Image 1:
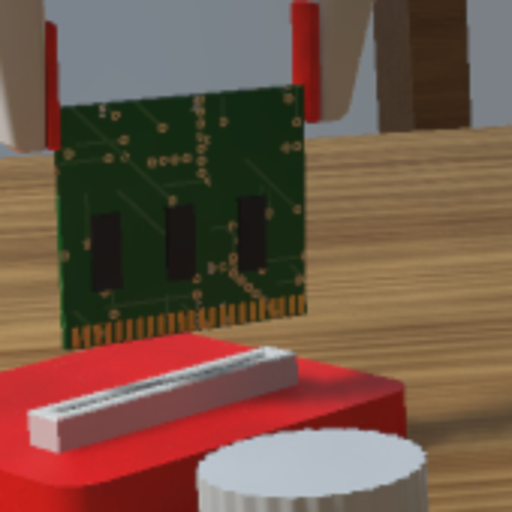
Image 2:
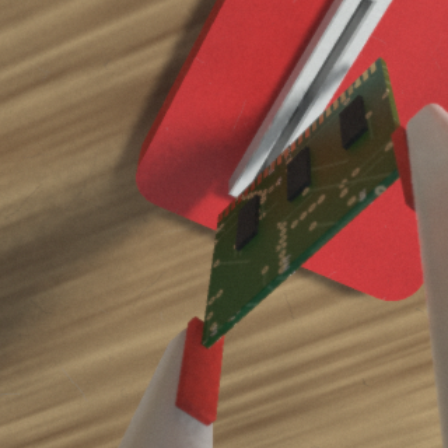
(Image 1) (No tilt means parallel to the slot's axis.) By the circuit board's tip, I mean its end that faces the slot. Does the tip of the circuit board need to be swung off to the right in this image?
Yes.

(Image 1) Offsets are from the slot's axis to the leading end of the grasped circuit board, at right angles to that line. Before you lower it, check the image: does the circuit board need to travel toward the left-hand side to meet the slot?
Yes

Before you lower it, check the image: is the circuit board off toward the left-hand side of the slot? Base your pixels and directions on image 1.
No

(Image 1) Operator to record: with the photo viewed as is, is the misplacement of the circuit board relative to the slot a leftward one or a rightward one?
Rightward

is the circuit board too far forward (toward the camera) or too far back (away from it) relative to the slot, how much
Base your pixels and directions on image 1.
too far back, 3.8 mm

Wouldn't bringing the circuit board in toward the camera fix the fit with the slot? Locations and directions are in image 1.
Yes

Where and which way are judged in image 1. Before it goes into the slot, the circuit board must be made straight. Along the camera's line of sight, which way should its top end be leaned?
Away from the camera

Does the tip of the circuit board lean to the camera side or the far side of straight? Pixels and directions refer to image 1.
It leans to the far side, by 2.1°.
